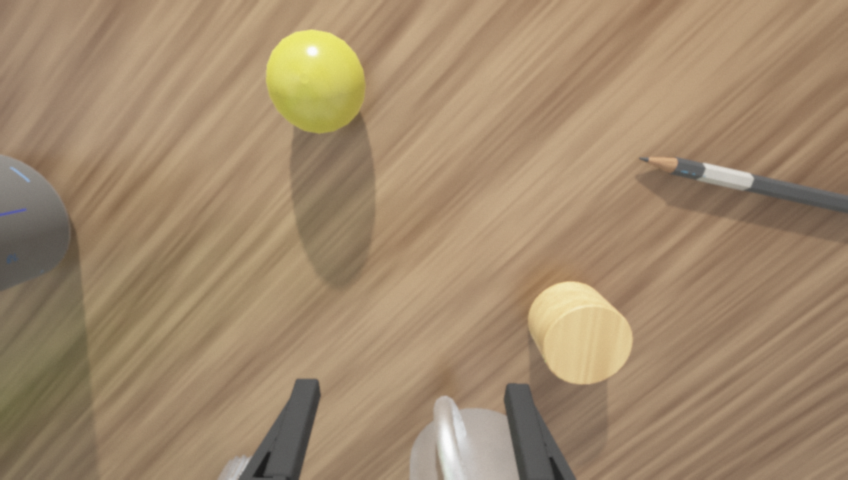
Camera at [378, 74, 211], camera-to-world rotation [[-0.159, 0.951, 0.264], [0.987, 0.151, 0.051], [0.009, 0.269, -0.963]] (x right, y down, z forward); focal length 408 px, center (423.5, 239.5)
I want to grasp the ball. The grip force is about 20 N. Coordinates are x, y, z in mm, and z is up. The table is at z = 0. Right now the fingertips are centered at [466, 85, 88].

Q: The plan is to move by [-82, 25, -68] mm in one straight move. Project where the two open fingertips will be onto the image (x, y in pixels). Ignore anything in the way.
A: [426, 148] and [566, 152]

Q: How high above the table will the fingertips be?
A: 20 mm

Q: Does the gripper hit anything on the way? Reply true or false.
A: false
